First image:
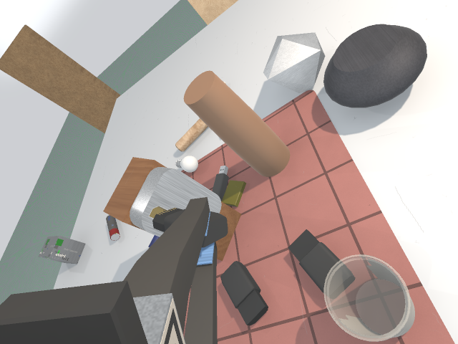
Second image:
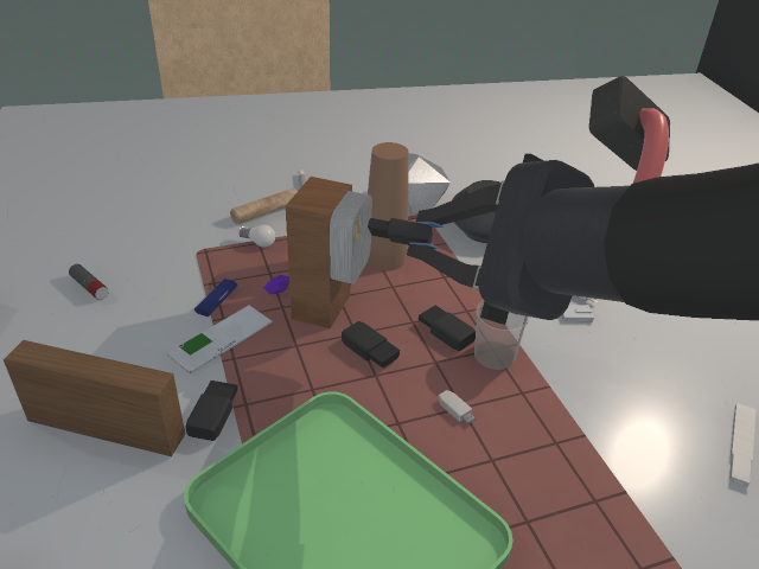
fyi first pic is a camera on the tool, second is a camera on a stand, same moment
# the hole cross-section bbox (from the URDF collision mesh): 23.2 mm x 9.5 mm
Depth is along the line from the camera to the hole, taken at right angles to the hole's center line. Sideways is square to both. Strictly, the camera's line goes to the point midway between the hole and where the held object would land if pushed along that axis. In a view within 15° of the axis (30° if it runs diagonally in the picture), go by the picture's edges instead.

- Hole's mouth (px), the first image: (164, 215)
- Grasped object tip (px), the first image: (166, 216)
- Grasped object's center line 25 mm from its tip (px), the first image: (187, 223)
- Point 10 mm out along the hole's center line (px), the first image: (171, 218)
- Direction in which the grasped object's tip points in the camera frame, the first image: [-0.72, -0.06, 0.69]
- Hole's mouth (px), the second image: (358, 228)
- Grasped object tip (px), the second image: (370, 226)
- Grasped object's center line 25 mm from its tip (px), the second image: (400, 231)
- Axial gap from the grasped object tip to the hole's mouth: 11.2 mm
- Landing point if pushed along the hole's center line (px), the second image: (358, 223)
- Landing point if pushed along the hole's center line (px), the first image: (158, 213)
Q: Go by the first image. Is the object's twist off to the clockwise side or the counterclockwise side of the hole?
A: counterclockwise
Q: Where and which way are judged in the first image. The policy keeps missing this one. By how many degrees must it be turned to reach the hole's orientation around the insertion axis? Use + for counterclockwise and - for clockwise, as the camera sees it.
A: -39°
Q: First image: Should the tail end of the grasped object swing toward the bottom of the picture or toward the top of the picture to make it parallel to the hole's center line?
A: Down
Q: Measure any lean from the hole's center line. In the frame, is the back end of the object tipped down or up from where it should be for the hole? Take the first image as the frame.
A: up
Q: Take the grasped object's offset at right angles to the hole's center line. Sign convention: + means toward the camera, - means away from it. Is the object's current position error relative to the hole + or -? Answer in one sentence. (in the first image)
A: The error is +.
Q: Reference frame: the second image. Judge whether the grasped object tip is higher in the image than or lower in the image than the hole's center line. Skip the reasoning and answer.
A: Higher
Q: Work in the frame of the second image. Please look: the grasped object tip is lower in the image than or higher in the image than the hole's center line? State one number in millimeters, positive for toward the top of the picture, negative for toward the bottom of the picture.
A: 4.3
